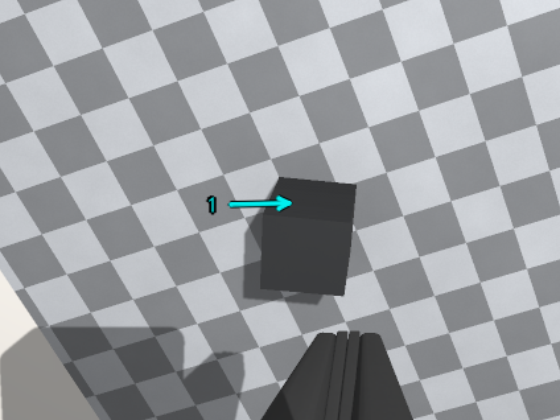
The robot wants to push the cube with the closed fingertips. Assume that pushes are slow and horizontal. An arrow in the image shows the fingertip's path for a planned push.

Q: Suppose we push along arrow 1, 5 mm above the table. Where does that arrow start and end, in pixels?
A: From (230, 204) to (289, 203)

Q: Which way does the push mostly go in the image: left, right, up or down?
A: right

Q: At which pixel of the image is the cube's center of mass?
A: (310, 234)

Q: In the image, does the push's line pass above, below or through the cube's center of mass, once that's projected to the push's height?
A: Above it

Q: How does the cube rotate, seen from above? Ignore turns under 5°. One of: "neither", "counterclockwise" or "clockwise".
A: clockwise
